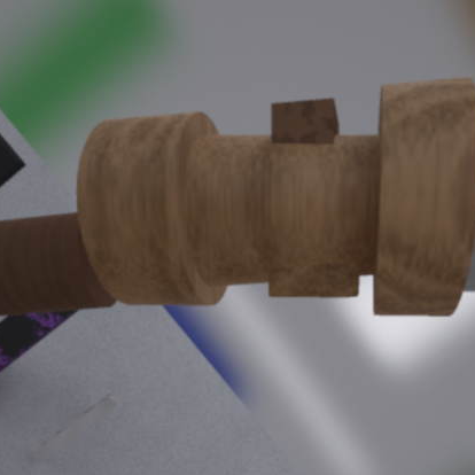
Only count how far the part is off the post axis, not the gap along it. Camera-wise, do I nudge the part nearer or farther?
farther
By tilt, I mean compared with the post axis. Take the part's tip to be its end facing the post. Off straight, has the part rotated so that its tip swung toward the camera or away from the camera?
Away from the camera
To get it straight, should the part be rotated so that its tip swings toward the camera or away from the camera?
Toward the camera
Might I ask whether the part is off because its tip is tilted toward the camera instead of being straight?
No
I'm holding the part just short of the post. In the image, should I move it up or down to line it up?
down
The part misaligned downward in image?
No
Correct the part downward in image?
Yes
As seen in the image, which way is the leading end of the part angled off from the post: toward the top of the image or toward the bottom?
top
